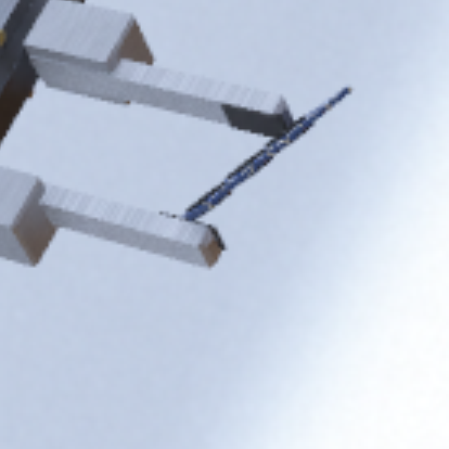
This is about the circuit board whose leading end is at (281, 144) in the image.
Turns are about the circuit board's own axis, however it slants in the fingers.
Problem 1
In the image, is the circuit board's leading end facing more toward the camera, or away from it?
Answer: toward
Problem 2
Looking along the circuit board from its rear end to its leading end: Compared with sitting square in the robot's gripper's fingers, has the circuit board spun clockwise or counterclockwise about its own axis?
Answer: counterclockwise
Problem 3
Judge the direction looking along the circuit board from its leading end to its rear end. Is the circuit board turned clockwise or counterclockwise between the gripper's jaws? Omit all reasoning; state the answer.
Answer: clockwise
